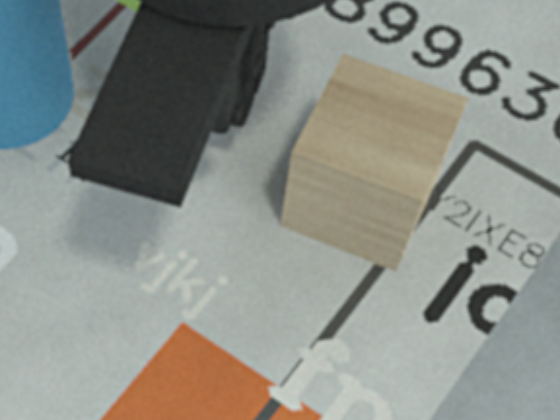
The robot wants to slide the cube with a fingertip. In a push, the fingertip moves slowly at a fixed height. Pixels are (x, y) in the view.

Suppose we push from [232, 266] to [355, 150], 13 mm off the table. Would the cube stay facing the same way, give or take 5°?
No.
